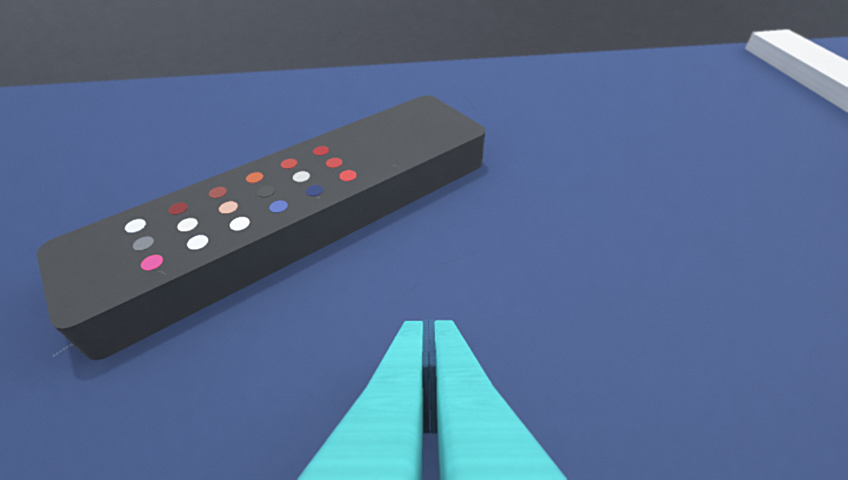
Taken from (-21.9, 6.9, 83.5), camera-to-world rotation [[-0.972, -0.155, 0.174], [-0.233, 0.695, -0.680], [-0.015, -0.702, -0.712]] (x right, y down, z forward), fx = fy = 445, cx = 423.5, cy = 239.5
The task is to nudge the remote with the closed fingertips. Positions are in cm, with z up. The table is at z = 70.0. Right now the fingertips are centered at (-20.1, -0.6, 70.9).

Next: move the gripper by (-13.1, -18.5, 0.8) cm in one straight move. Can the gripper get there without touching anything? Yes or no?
Yes
